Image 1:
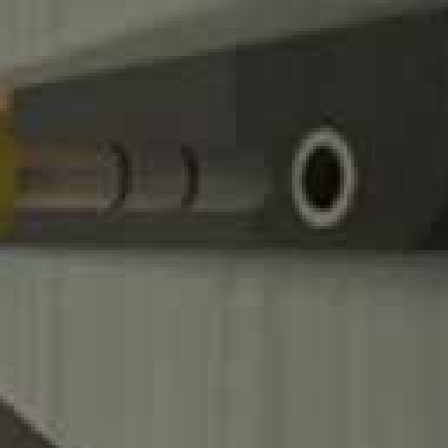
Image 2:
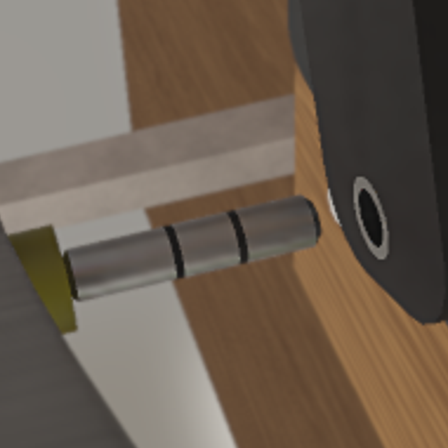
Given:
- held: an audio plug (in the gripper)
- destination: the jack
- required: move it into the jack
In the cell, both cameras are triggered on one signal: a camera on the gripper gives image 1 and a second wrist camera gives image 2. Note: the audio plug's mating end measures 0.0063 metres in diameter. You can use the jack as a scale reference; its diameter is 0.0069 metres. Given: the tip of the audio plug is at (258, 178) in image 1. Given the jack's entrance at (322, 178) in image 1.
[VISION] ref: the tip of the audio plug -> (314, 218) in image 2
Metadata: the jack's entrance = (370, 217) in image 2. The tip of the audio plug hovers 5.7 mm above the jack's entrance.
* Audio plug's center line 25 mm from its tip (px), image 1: (35, 176)
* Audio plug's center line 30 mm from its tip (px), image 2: (64, 277)
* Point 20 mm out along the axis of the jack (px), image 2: (201, 257)
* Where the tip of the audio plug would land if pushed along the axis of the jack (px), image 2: (361, 207)
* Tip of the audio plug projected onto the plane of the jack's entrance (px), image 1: (305, 179)
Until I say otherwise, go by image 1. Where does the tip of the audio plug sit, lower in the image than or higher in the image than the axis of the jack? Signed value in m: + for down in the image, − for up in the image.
0.0001
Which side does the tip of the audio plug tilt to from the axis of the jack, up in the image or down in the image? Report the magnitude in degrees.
0.0°
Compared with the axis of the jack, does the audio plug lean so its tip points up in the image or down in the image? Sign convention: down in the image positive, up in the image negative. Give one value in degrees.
0.0
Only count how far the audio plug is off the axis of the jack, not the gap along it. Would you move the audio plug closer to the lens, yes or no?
Yes
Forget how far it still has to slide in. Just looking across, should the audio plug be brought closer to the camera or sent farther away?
closer
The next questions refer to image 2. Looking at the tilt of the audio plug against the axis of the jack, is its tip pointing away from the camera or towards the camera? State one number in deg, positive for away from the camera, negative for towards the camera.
0.0
